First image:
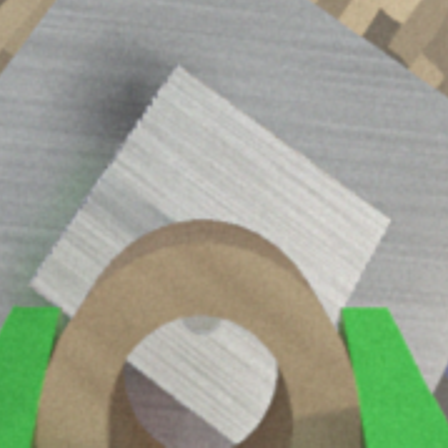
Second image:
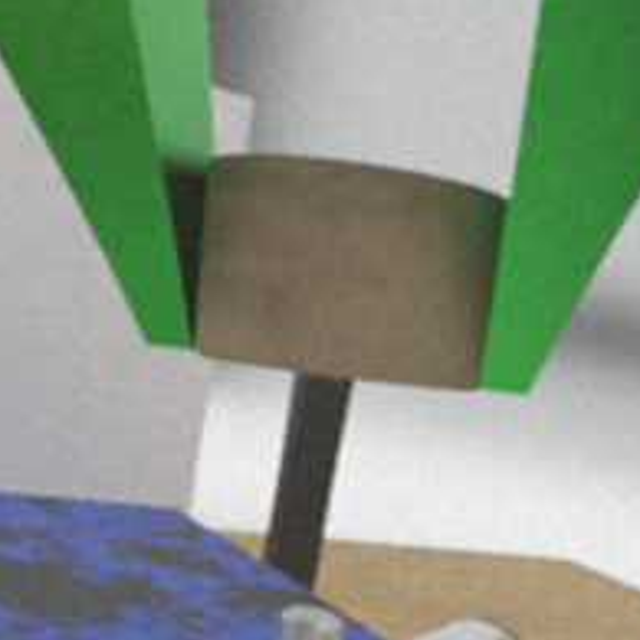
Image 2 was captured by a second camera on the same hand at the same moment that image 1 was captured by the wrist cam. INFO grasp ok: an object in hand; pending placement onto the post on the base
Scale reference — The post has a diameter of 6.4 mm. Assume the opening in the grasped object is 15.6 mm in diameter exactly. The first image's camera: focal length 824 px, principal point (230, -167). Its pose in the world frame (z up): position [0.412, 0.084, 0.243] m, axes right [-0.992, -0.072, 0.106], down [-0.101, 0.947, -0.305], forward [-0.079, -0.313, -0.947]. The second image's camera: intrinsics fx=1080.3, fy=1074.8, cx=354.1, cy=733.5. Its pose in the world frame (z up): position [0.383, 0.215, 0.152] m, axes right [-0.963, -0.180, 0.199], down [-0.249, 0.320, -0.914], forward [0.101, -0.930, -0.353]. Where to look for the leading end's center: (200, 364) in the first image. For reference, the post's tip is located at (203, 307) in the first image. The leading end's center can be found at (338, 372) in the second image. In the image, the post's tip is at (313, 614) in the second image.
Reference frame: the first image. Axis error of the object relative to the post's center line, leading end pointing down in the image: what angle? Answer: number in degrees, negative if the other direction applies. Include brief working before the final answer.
Leading end at (200, 364)
10 mm back along its center line: (200, 397)
If it were straight, that would be at (208, 397)
The difference has a component of 0.6 px up in the image
At about 12.94 px/mm, that's 0.6 / 12.94 = 0.0 mm
Its rear end leans asin(0.0 / 10) = 0° that way
=> 0

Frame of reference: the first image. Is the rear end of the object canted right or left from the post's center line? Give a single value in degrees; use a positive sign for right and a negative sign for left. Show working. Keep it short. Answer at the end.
Leading end at (200, 364)
10 mm back along its center line: (200, 397)
If it were straight, that would be at (208, 397)
The difference has a component of 8.5 px left
At about 11.07 px/mm, that's 8.5 / 11.07 = 0.8 mm
Its rear end leans asin(0.8 / 10) = 5° that way, so its leading end points right
=> -5
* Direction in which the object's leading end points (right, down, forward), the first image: [-0.03, 0.31, 0.95]
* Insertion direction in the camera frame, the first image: [-0.11, 0.30, 0.95]
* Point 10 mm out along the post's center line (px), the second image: (332, 518)
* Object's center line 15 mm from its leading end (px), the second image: (358, 198)
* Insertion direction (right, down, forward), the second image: [-0.20, 0.91, 0.35]
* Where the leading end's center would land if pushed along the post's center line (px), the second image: (293, 610)
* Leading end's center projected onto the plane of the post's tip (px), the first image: (187, 308)

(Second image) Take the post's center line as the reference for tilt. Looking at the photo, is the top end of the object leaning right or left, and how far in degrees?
Left, 4°

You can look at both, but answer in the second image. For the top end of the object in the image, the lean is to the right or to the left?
left
